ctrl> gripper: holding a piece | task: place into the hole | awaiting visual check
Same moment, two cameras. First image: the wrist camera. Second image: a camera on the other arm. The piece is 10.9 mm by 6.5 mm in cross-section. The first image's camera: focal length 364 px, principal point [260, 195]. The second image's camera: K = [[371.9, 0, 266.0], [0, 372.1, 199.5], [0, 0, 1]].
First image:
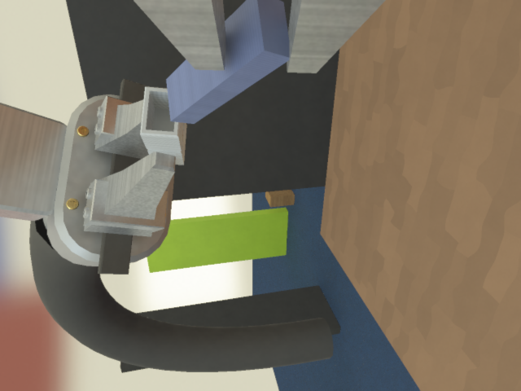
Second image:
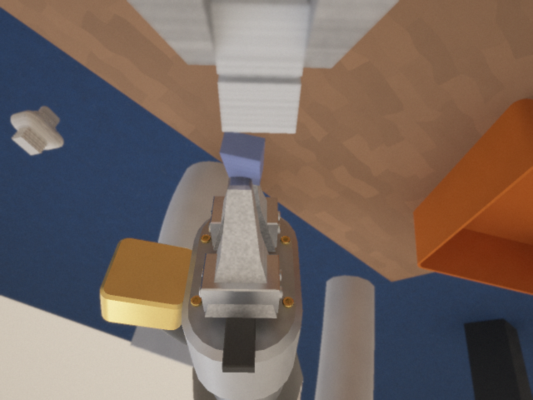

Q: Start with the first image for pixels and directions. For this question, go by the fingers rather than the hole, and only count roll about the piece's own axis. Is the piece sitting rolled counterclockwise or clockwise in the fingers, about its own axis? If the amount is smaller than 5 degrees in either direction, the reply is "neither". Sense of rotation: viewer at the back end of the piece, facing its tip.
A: Counterclockwise
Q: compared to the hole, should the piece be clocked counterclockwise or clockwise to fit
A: clockwise
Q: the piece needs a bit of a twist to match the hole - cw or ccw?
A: cw
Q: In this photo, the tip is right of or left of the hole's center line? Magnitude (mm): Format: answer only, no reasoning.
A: 5.4 mm right
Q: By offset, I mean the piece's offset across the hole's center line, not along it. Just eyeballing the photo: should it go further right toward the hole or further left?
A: It should go further left.
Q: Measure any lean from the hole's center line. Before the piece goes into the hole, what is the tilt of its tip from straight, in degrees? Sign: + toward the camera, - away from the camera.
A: -9°
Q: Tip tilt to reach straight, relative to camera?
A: 9° toward the camera.
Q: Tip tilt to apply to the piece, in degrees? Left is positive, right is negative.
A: -29°
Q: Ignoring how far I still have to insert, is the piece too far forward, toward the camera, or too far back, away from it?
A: It's too far forward.
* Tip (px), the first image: [180, 101]
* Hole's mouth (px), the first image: [161, 111]
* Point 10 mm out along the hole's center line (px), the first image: [157, 94]
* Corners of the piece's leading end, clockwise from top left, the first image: [166, 79], [189, 83], [193, 123], [170, 121]
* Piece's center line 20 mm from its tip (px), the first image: [222, 67]
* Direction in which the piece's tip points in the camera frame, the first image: [-0.62, 0.17, 0.77]
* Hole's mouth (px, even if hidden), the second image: [259, 116]
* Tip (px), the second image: [242, 145]
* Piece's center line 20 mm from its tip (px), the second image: [244, 163]
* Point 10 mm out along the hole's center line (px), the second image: [258, 149]
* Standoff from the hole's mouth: 15.3 mm
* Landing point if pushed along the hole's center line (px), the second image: [240, 97]
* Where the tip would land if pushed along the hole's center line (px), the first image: [183, 126]
